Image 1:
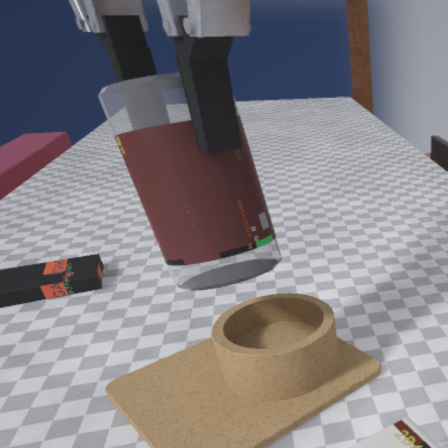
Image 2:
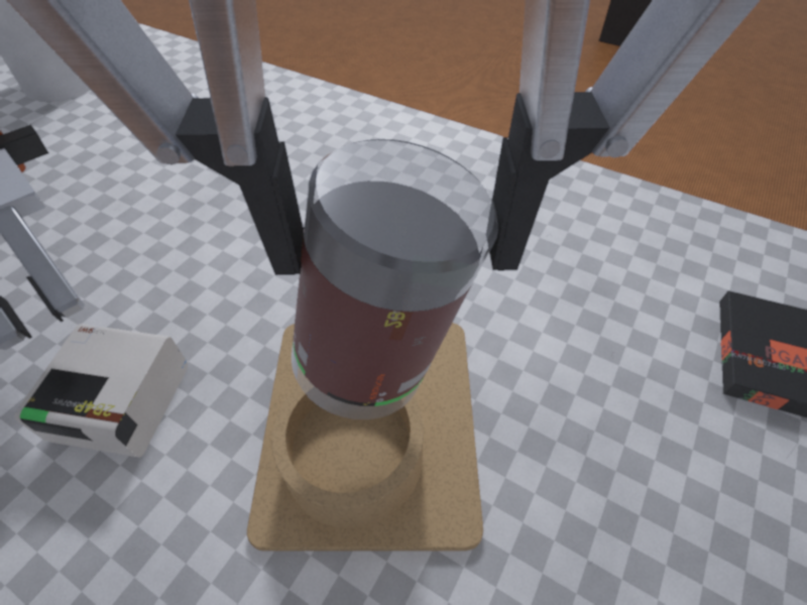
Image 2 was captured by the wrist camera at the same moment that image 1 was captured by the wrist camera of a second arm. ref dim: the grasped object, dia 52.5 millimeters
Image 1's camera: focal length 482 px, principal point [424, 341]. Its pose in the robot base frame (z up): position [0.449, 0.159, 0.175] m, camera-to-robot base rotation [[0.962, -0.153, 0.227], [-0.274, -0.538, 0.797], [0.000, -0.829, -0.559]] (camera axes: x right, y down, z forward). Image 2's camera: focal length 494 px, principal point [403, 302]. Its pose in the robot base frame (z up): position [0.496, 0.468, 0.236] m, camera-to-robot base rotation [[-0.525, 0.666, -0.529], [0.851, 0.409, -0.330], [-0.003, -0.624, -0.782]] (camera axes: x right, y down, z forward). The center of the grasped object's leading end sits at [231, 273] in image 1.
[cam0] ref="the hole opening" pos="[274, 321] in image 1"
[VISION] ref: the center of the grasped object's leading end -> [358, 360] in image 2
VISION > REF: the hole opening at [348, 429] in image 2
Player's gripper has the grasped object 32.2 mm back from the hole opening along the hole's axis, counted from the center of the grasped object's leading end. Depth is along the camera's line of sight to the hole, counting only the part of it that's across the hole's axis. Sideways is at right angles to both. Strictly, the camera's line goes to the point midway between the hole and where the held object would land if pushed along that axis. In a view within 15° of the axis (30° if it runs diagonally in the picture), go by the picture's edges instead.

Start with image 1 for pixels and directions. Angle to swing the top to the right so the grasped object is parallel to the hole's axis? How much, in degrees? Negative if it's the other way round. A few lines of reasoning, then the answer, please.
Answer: Leading end at [231, 273]
50 mm back along its center line: [195, 169]
If it were straight, that would be at [206, 171]
The difference has a component of 11.6 px to the left
At about 2.38 px/mm, that's 11.6 / 2.38 = 4.9 mm
Its top leans asin(4.9 / 50) = 6° that way, so its leading end points to the right
=> 6
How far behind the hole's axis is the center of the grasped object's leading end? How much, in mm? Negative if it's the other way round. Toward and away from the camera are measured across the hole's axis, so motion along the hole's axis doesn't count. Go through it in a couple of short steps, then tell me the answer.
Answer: Image 1: leading end at [231, 273], hole at [274, 321]
Image 2: leading end at [358, 360], hole at [348, 429]
Let g be the gap along the axis, d the offset away from image 1's camera, and s the offset to the right in image 1
s ≈ -15.8 mm
In image 1 it looks 27.2 mm out along the axis: 0.87 g + 0.5 d + 0.02 s = 27.2
In image 2 it looks 25.0 mm out along the axis: 0.42 g - 0.59 d - 0.69 s = 25.0
Solving: g = 32.2 mm, d = -1.0 mm
=> -1.0
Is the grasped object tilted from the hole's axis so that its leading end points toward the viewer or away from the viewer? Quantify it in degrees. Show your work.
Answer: If it were straight, the grasped object would be seen about 66° from end-on
It's seen about 78° from end-on
Its top leans 78 - 66 = 12° away from the viewer, so its leading end points toward the viewer
=> toward, 12°
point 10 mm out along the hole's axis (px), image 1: [271, 305]
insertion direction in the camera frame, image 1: [0.00, 0.83, 0.56]
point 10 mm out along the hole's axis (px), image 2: [346, 419]
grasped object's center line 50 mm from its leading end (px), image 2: [382, 280]
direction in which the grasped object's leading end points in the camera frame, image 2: [-0.22, 0.61, 0.76]
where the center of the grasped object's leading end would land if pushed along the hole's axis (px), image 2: [363, 398]
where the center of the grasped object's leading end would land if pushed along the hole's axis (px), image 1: [244, 327]
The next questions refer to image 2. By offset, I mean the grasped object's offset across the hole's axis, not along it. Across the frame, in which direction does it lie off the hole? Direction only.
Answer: right
